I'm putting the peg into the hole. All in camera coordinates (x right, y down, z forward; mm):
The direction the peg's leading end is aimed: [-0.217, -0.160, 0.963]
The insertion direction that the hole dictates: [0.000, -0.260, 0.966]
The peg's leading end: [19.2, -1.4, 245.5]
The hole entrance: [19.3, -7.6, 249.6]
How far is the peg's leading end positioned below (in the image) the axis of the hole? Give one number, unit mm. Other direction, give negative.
4.9
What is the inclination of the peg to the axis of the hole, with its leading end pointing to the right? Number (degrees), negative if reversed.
-13
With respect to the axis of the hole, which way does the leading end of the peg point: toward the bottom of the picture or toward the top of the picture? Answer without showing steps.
down
